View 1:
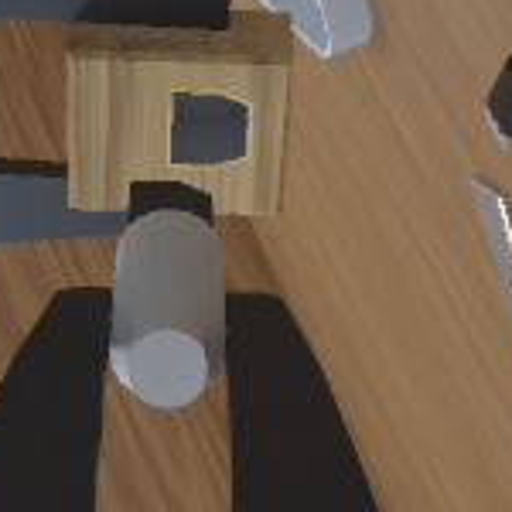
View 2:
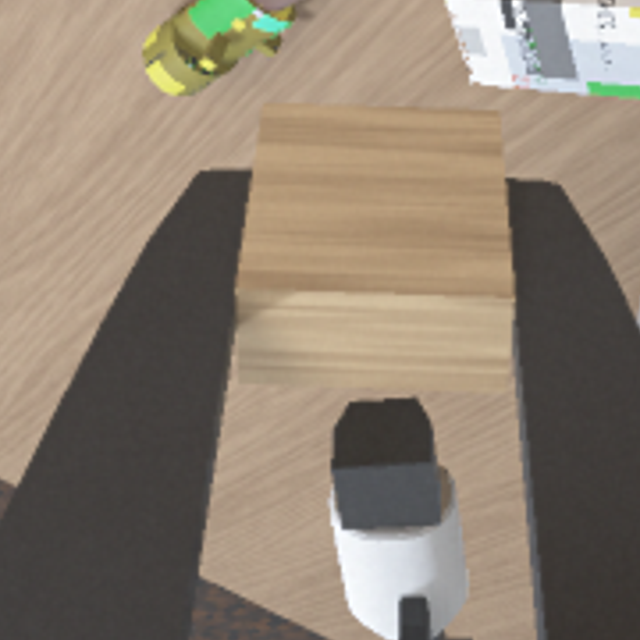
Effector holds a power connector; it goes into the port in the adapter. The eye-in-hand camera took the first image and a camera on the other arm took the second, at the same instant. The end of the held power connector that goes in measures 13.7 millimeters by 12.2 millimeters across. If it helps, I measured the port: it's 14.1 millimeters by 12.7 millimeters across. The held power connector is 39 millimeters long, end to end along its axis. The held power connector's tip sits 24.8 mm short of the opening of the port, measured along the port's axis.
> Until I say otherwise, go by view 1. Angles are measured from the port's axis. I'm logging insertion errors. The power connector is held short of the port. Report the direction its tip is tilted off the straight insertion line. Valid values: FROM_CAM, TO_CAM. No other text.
FROM_CAM
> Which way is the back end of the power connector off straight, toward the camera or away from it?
Toward the camera, by 8°.
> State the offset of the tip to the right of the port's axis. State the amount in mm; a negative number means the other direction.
-6.0
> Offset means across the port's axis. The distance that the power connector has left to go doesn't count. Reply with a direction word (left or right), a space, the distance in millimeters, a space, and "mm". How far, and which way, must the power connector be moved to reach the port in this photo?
right 6.0 mm
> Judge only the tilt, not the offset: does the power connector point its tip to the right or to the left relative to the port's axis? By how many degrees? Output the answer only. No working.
left, 1 degree
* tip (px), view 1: (170, 220)
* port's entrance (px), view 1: (209, 129)
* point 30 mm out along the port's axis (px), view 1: (210, 241)
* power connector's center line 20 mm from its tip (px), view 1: (169, 290)
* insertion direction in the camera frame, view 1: [0.02, -0.53, 0.85]
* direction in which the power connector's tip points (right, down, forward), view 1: [0.01, -0.41, 0.91]
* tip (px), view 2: (382, 431)
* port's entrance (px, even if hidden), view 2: (391, 263)
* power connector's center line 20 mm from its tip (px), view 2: (397, 528)
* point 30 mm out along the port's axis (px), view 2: (384, 425)
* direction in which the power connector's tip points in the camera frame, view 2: [-0.12, -0.85, -0.52]
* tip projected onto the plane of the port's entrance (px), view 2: (387, 294)
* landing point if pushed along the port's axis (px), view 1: (173, 130)
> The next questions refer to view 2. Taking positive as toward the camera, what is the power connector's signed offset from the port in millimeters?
+6.0 mm
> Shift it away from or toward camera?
Away
